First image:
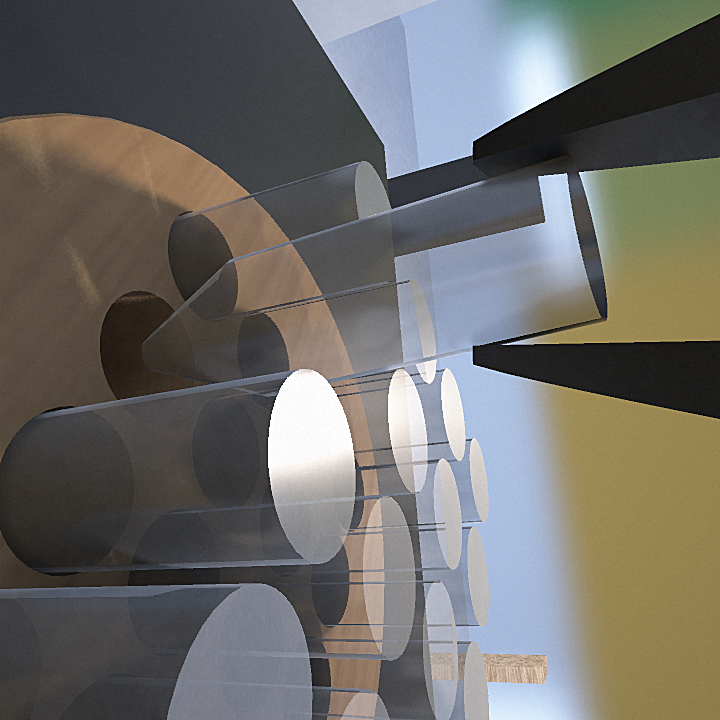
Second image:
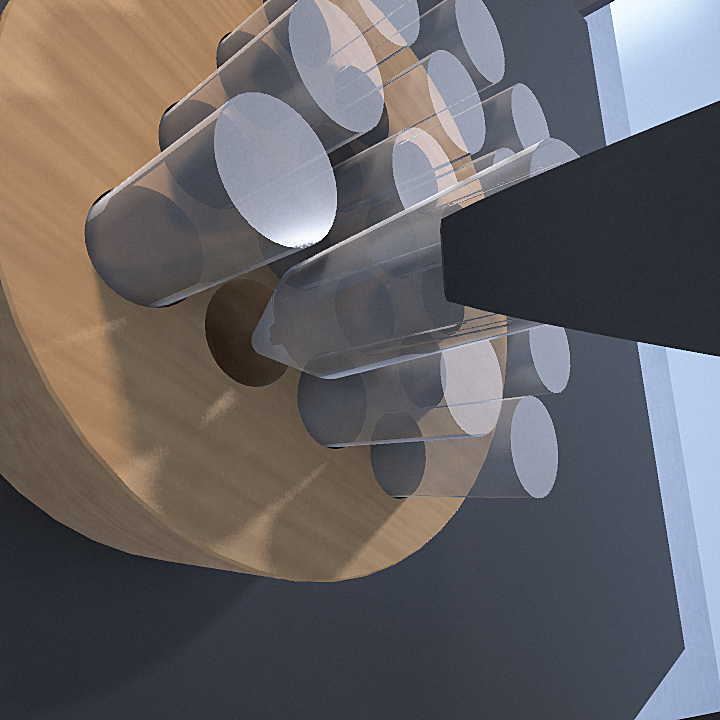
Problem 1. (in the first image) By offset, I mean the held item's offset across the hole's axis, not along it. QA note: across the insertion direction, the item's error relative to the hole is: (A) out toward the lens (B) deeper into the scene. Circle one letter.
A
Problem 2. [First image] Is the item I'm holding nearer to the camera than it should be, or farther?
It's nearer than it should be.
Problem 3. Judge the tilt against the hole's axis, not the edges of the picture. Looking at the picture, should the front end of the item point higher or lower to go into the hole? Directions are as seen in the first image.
higher
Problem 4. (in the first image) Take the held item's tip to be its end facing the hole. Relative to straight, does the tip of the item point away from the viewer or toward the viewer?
toward
